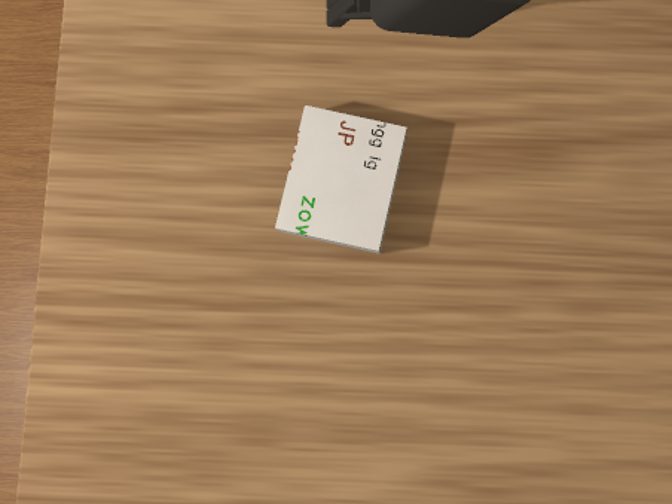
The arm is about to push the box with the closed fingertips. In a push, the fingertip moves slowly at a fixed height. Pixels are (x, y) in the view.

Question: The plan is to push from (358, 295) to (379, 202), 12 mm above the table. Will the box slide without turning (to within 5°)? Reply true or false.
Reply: false
